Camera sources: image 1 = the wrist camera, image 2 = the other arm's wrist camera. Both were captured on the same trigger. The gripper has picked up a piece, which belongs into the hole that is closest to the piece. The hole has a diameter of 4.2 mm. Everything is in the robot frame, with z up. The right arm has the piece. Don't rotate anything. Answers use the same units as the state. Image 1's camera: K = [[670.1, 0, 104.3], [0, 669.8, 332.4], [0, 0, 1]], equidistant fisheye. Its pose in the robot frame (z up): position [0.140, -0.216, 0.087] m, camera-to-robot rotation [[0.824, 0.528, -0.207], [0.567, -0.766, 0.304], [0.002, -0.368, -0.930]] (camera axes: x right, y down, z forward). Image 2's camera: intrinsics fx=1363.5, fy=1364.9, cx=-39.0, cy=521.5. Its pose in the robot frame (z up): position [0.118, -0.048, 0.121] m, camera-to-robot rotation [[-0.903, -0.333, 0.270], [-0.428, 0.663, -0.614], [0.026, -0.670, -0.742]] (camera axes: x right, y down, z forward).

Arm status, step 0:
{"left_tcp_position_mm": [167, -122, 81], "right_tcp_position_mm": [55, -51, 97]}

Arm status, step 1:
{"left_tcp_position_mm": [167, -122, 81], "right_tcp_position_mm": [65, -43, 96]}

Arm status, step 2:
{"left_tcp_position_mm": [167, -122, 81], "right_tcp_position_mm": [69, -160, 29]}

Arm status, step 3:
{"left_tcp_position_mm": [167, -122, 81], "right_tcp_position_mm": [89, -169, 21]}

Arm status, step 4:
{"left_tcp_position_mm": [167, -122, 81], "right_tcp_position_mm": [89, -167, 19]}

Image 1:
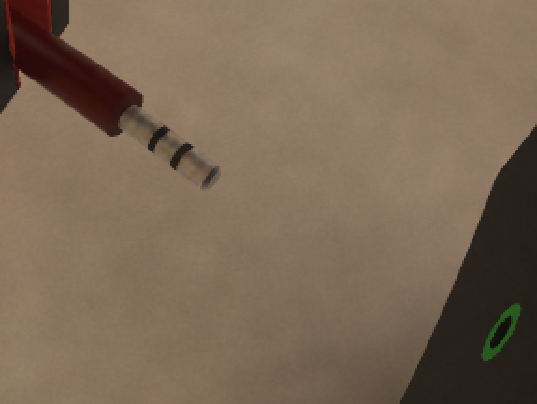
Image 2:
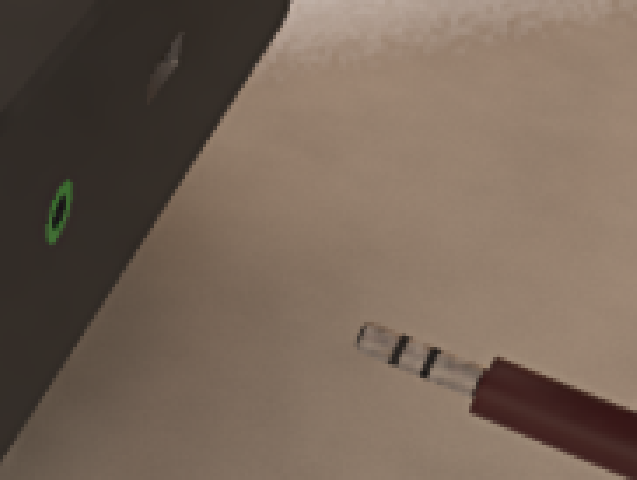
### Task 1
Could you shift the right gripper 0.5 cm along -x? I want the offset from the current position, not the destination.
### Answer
[-5, 0, 0]
